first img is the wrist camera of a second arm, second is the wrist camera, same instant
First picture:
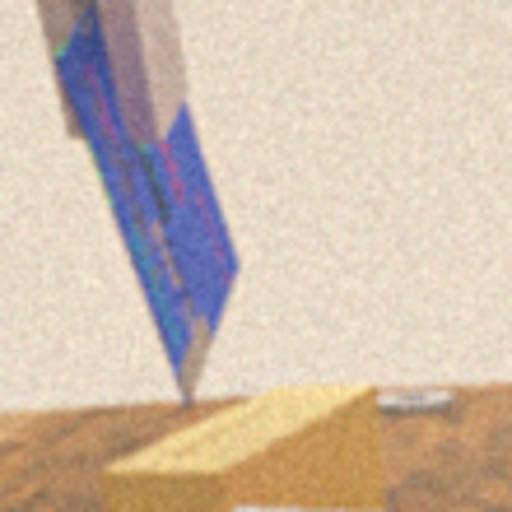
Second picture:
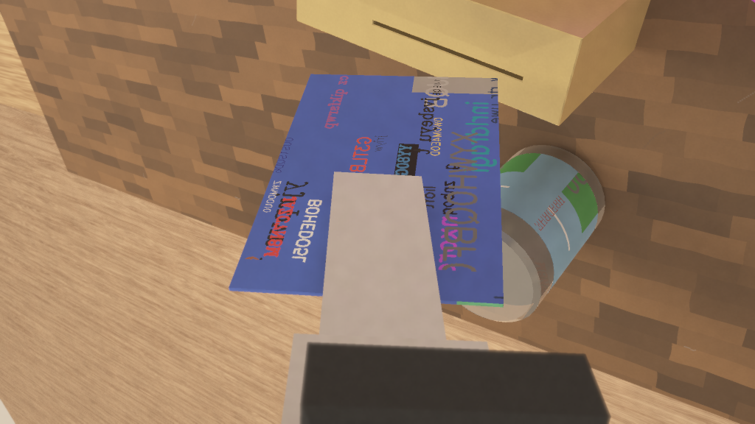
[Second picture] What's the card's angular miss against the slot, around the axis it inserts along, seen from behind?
6 degrees counterclockwise
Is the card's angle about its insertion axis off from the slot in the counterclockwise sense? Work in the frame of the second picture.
Yes.
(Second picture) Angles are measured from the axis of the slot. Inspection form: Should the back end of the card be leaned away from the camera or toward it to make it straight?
The back end should be leaned 21° away from the camera.
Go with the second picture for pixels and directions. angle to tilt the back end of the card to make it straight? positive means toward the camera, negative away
-21°
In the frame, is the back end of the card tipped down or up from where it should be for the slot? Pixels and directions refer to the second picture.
down
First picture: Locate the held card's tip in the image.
(215, 333)
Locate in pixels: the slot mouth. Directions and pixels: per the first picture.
(224, 429)
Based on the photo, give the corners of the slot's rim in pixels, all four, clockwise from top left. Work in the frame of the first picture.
(173, 454), (264, 408), (268, 408), (178, 454)
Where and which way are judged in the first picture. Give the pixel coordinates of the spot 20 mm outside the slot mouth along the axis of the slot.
(216, 344)
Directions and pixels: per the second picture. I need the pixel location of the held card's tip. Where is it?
(402, 77)
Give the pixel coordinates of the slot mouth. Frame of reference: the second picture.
(443, 49)
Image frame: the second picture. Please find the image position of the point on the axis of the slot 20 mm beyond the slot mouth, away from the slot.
(407, 73)
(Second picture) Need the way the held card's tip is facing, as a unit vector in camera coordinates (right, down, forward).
[0.12, -0.64, 0.76]
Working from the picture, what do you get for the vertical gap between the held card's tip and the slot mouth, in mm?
22.6 mm
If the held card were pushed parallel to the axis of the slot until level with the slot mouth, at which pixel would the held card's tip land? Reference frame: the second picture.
(443, 49)
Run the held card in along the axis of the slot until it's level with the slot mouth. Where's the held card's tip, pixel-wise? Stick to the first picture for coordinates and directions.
(224, 429)
